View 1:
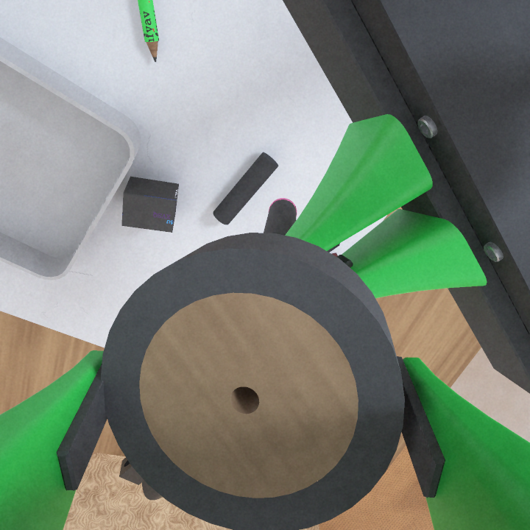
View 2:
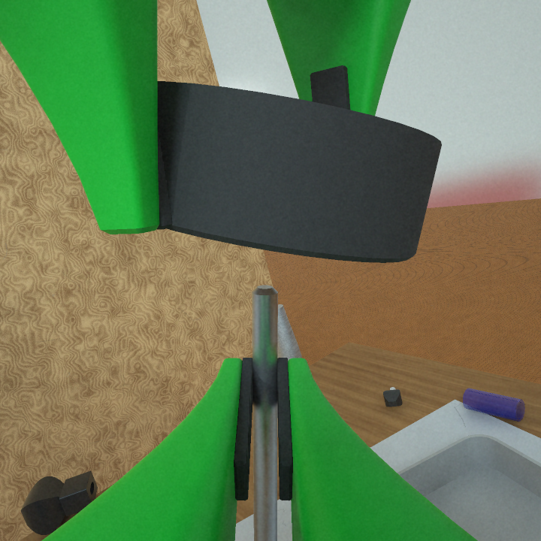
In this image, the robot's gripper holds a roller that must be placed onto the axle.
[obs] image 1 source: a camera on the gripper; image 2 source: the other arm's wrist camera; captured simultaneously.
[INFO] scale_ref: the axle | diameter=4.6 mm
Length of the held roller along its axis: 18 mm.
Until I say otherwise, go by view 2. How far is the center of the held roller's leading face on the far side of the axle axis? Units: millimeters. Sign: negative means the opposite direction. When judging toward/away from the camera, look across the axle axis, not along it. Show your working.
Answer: View 2: leading end at (265,227), axle at (264,286)
View 1: leading end at (262,356), axle at (266,331)
Let g be the gap along the axis, d the offset away from view 2's camera, and s the offset to the right in view 2
s ≈ 0.0 mm
In view 2 it looks 10.3 mm out along the axis: 0.97 g + 0.24 d = 10.3
In view 1 it looks -0.1 mm across the axis (right is positive): -0.76 d - 0.65 s = -0.1
Solving: g = 10.6 mm, d = 0.1 mm
Answer: 0.1
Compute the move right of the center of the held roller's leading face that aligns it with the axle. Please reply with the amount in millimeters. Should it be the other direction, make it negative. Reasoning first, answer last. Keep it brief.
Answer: Leading end at (265,227), axle at (264,286)
Gap along the axis ≈ 10.6 mm
Pushed straight on, it lands at (265,286)
Its miss has a component of 0.3 px right
Scale that way ≈ 5.63 px/mm
Offset = 0.3 / 5.63 = 0.1 mm
Answer: -0.1
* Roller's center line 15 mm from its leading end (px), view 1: (248,392)
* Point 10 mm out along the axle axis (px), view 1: (263,355)
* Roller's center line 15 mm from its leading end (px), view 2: (280,139)
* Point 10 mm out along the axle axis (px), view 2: (264,230)
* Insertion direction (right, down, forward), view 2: [0.00, 0.98, 0.20]
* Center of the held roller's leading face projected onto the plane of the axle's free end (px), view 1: (266,331)
